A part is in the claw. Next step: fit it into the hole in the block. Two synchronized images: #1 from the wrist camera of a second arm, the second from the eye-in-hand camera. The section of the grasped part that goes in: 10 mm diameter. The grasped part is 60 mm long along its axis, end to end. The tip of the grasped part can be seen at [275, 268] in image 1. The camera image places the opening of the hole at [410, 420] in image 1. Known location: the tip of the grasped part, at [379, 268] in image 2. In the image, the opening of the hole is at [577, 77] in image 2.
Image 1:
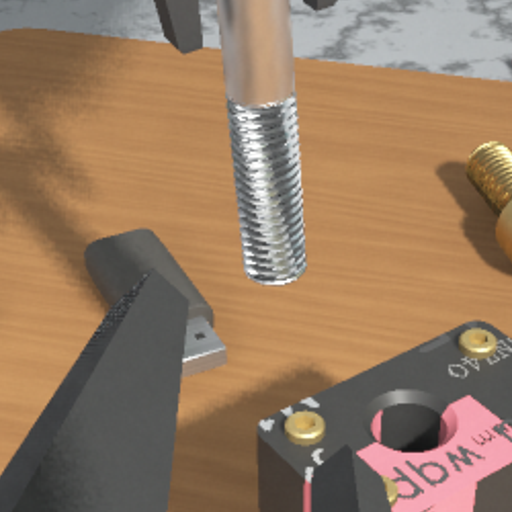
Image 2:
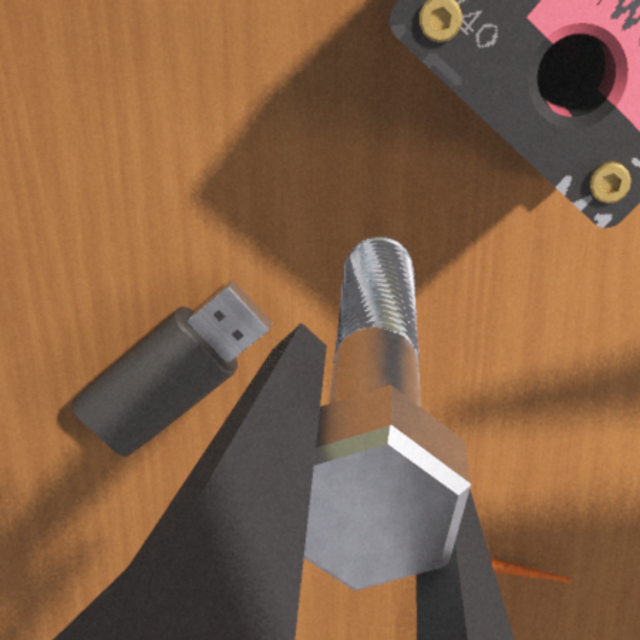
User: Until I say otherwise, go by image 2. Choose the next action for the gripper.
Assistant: Tilt the part's rear end 3° left and 3° up in the image, pivoting on its tip. Shift the part 26.4 mm right and 25.5 mm up in the image. Then guide it straight in.
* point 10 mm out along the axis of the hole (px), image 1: [414, 363]
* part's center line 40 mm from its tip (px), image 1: [255, 26]
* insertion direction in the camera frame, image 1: [0.00, 0.76, 0.66]
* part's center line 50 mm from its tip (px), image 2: [373, 456]
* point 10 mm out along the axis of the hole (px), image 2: [588, 87]
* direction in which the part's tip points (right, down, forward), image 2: [-0.01, -0.51, 0.86]
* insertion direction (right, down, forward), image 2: [0.04, -0.46, 0.89]
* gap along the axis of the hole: 3.6 mm
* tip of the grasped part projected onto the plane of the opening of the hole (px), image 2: [380, 261]
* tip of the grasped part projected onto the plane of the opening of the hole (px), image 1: [275, 287]
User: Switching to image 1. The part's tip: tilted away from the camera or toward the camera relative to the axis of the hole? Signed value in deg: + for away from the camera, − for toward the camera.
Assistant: 2
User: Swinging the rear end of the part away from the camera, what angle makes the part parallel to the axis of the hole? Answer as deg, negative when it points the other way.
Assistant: 2
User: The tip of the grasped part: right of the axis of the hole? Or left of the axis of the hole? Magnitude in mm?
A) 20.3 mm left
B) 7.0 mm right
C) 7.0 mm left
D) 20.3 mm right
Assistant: A
